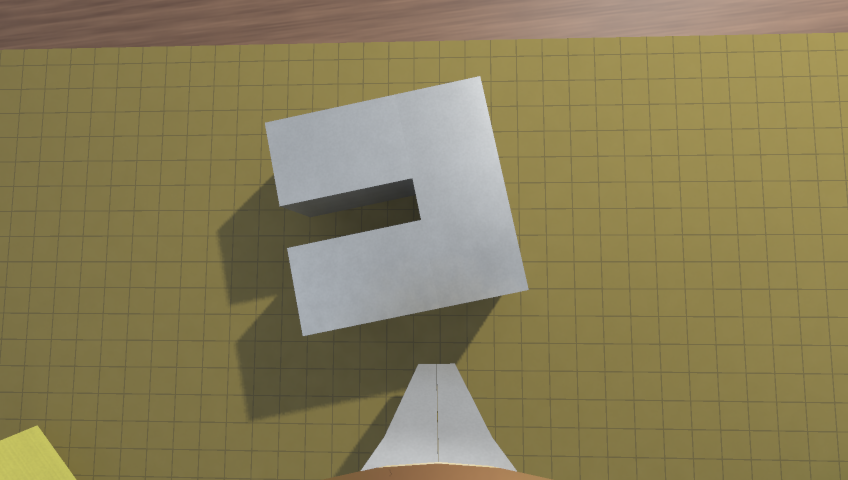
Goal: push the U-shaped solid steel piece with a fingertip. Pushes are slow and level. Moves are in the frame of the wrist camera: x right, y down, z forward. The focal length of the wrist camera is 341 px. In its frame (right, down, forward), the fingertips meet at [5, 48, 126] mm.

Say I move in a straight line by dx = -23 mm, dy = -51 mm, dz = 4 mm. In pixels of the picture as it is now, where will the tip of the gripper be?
[377, 234]

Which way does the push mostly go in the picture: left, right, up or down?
up

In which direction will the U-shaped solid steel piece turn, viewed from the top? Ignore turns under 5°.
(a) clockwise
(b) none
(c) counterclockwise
a

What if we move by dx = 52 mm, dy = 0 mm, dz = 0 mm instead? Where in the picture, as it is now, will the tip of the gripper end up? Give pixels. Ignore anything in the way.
[576, 371]
